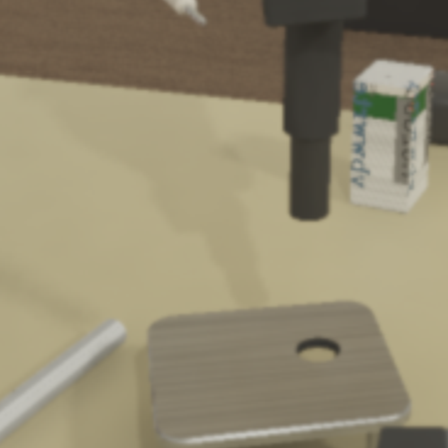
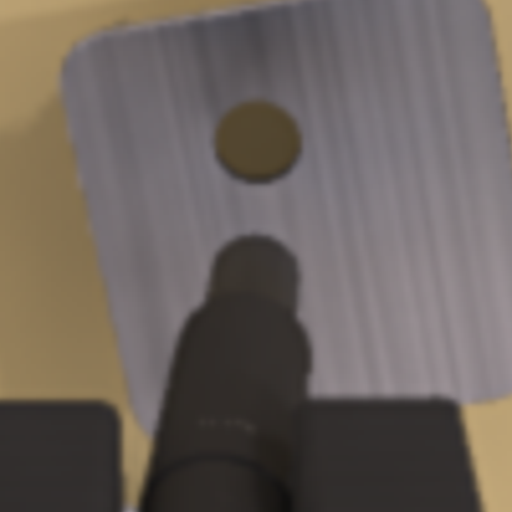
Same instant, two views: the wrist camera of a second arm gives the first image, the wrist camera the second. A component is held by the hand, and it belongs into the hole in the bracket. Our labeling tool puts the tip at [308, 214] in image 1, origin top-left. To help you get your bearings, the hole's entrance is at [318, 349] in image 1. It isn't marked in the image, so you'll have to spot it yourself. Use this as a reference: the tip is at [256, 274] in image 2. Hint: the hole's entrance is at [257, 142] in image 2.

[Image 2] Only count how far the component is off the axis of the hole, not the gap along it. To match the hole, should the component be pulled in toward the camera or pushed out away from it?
Pulled in
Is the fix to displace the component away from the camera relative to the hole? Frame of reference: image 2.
No
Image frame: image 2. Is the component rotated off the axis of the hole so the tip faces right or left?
Right
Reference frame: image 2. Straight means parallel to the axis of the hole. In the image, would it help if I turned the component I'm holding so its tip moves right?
No
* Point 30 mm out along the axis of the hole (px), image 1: [322, 206]
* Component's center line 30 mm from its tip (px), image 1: [313, 59]
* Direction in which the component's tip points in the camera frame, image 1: [-0.05, 0.97, 0.22]
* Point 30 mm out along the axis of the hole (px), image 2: [252, 254]
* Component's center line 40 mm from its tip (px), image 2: [220, 504]
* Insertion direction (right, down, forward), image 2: [0.01, -0.29, 0.96]
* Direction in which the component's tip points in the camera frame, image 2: [0.06, -0.29, 0.96]
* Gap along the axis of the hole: 28.5 mm
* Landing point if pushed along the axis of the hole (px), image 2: [260, 166]
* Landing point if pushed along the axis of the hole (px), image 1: [305, 350]
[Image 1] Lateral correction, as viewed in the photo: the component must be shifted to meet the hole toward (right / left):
Right
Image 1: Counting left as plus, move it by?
-2.5 mm
